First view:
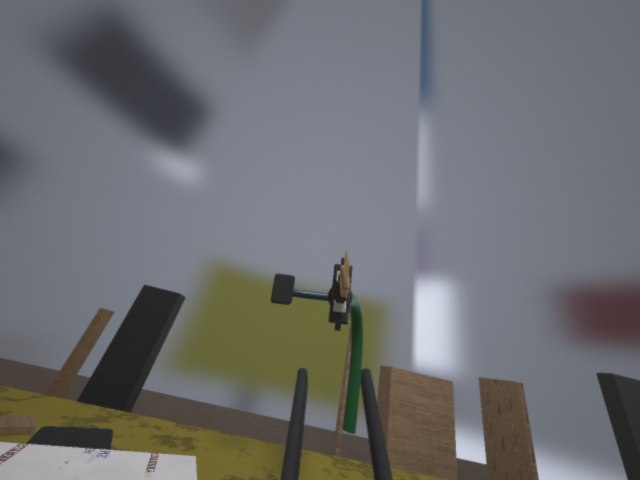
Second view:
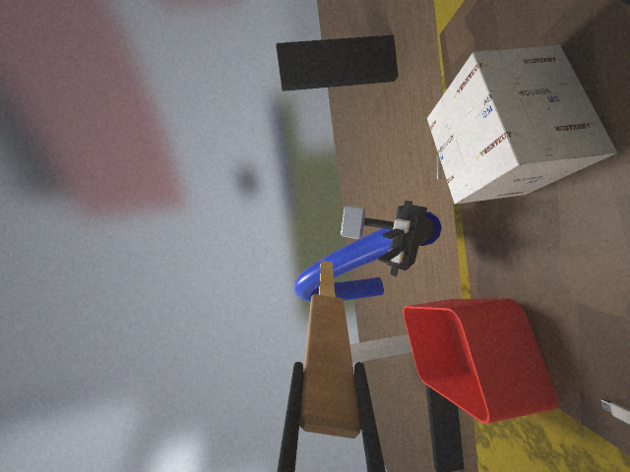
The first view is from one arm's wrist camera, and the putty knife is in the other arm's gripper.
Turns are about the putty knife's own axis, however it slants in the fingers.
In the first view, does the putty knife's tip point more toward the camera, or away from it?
toward

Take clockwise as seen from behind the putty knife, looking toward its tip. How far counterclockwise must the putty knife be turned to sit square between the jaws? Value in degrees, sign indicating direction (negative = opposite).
11

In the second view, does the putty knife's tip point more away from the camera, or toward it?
away

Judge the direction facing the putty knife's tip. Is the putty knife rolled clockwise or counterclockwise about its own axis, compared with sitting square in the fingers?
counterclockwise
